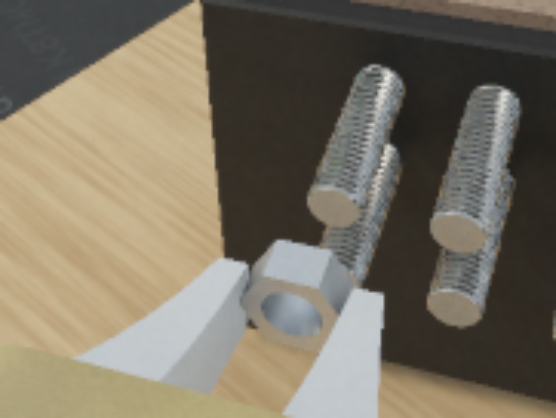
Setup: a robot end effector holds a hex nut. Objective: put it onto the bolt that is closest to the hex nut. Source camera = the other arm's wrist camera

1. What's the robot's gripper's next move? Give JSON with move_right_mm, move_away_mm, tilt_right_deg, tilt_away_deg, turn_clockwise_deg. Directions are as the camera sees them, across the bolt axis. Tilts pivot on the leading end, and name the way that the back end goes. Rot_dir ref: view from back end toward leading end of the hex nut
{"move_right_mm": 0.1, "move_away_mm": 0.0, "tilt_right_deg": 0, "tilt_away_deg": 0, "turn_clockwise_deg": 0}
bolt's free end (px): (333, 208)
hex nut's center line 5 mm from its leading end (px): (297, 299)
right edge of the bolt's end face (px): (359, 218)
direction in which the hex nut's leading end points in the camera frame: [0.38, -0.59, 0.72]
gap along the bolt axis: 16.5 mm
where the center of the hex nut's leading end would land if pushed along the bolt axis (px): (332, 208)
